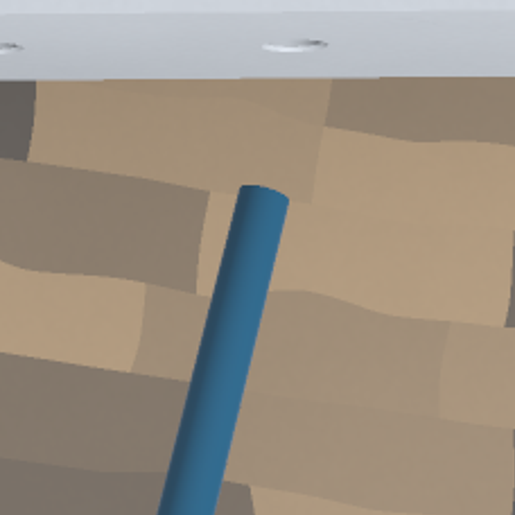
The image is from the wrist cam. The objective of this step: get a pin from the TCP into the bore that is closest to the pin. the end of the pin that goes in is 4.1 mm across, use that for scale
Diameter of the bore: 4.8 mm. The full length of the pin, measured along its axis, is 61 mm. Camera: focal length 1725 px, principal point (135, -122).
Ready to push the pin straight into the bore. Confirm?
No. Swing the pin's rear end 15 degrees right and 13 degrees away from the camera, pivoting on its tip. Move the pin 3 mm right. Then slide it straight in.
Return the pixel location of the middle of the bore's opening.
(294, 45)
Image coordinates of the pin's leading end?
(264, 194)
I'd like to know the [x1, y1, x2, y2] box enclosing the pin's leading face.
[239, 184, 289, 204]
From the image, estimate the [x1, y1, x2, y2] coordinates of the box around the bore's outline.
[265, 40, 324, 51]
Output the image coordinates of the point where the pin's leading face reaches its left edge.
(239, 188)
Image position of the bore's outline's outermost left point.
(265, 46)
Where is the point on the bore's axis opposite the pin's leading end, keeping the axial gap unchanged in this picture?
(299, 194)
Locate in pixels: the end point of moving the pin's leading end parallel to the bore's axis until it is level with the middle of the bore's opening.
(260, 46)
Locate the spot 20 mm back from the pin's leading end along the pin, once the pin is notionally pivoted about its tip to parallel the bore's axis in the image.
(271, 457)
